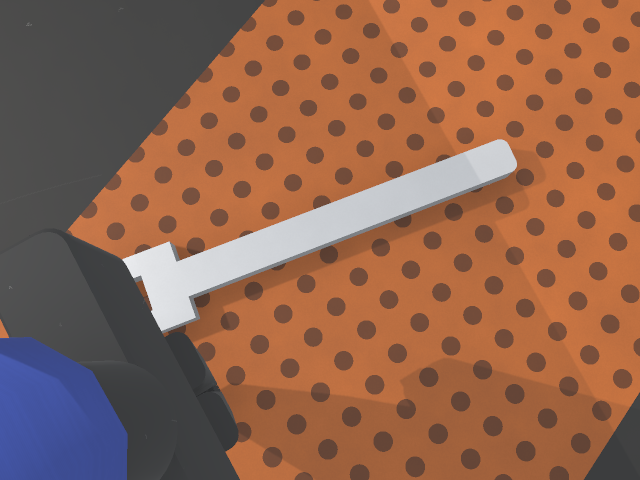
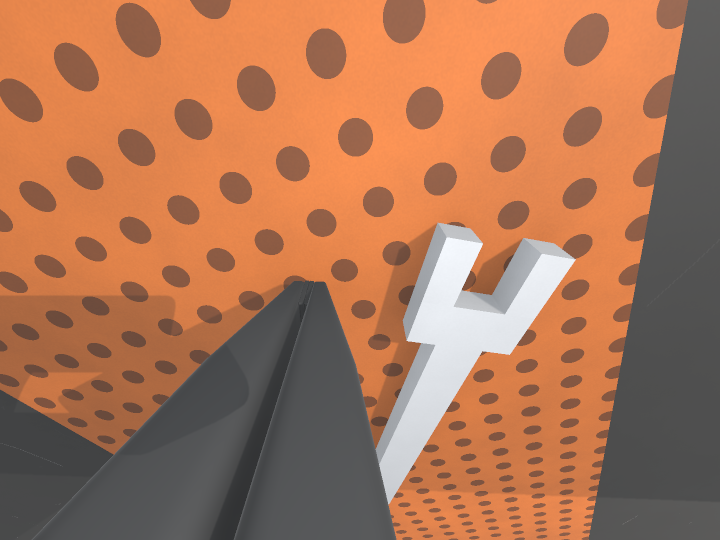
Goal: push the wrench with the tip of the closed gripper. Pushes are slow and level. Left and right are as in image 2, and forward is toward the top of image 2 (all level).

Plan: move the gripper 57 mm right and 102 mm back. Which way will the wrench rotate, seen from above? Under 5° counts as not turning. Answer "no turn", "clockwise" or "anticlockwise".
no turn

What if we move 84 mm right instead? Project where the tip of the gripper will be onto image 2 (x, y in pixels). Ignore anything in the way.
(517, 297)

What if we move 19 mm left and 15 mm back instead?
(270, 324)
